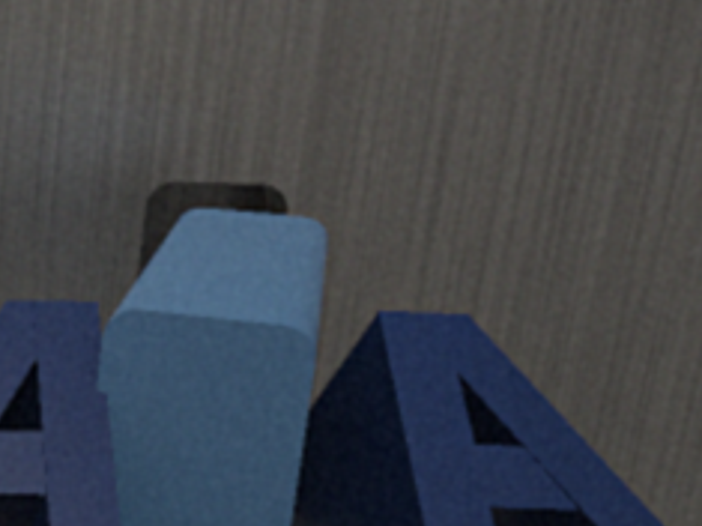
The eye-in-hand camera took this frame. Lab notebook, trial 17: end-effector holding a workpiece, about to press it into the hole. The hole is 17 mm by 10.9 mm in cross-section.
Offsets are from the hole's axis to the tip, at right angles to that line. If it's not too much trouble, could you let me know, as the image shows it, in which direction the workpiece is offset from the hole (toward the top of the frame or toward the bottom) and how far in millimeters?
Toward the top of the frame, 1 mm
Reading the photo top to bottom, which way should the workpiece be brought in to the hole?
Toward the bottom
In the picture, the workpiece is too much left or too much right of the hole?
Too much left
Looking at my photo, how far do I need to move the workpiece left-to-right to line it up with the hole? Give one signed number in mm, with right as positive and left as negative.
+2 mm
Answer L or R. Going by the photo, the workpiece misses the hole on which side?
L
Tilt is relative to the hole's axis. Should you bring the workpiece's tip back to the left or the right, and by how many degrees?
The left, 20.5°
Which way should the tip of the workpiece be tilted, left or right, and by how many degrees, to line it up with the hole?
Left, 20.5 degrees
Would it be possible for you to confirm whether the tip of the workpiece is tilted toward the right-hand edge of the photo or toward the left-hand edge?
It is tilted toward the right-hand edge.
